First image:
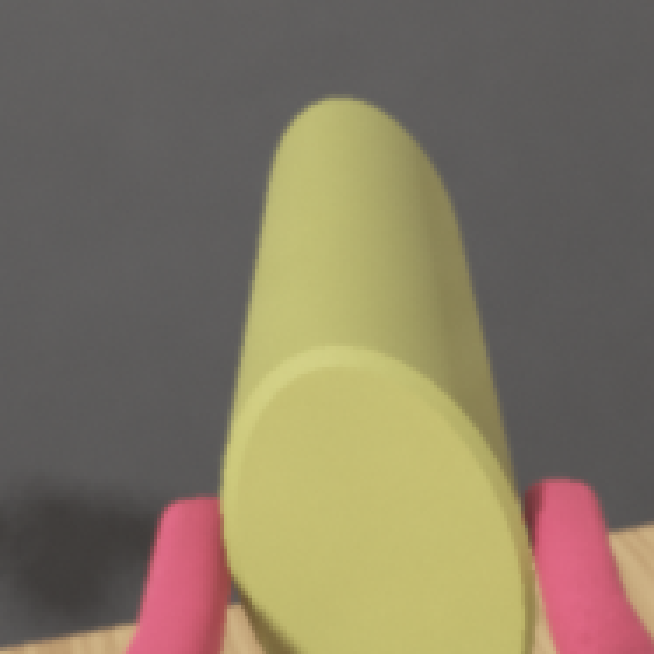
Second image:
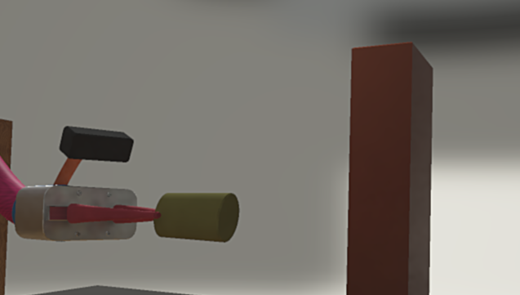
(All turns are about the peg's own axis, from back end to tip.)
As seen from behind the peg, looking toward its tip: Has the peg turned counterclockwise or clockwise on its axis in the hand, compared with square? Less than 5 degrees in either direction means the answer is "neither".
Counterclockwise

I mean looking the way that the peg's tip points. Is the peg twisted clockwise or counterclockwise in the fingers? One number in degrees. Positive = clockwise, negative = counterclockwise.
-13

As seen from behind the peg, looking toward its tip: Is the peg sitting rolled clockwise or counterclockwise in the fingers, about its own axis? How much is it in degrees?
Counterclockwise, 13 degrees

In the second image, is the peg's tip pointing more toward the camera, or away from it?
Toward

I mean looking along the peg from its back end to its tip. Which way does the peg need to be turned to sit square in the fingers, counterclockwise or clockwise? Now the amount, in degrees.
Clockwise, 13 degrees
